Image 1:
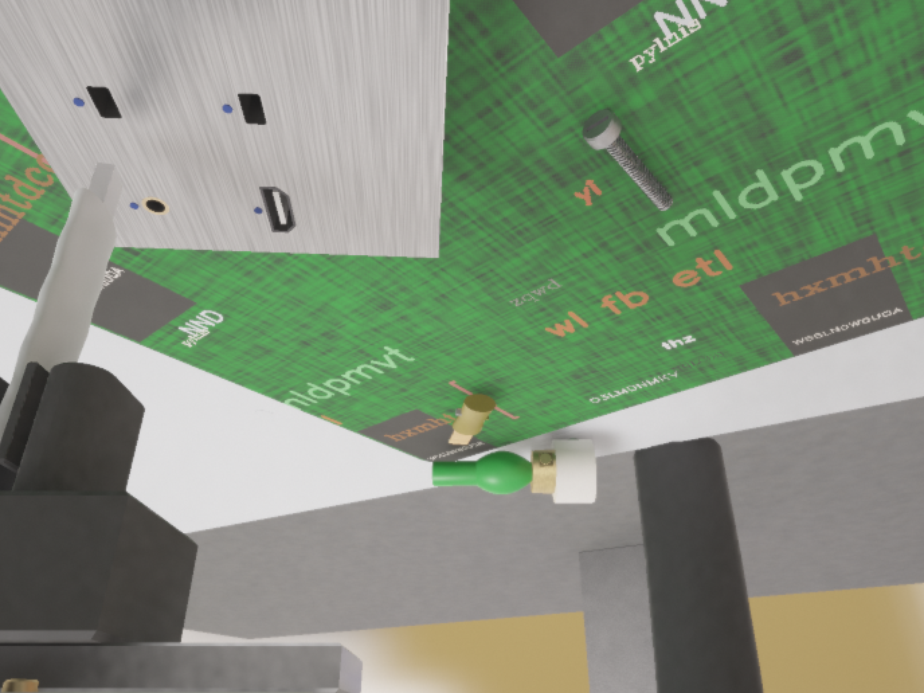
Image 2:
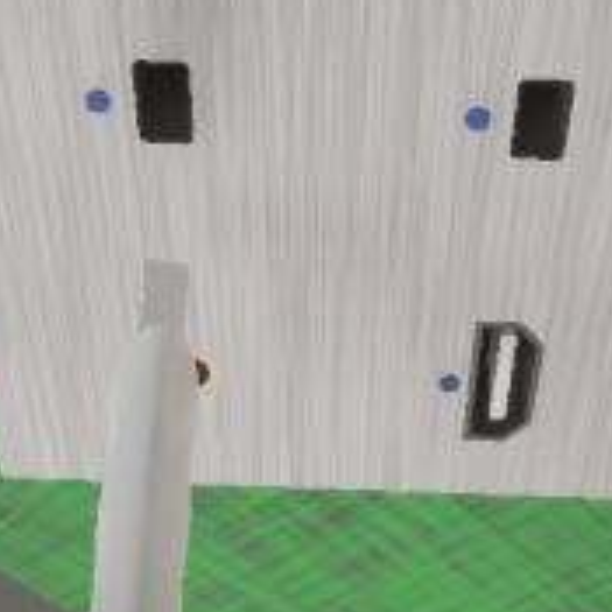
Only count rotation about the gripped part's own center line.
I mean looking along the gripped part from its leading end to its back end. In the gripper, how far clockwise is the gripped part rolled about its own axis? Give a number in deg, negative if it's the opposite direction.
-12.2
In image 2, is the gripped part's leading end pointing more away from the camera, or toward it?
away
